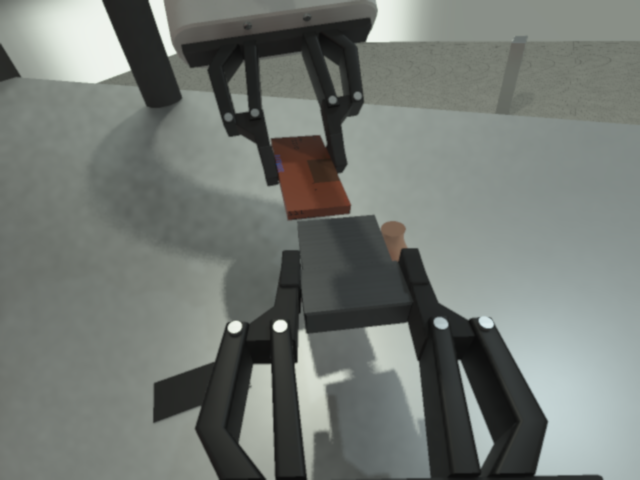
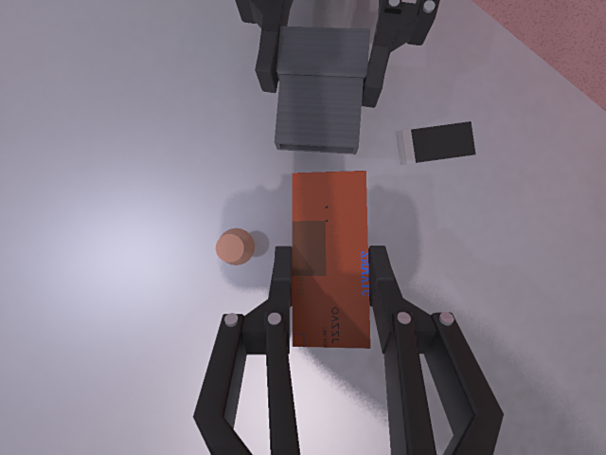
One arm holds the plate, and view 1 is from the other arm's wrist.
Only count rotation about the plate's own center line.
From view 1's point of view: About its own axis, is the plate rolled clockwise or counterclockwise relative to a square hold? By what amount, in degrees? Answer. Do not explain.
6.5° clockwise
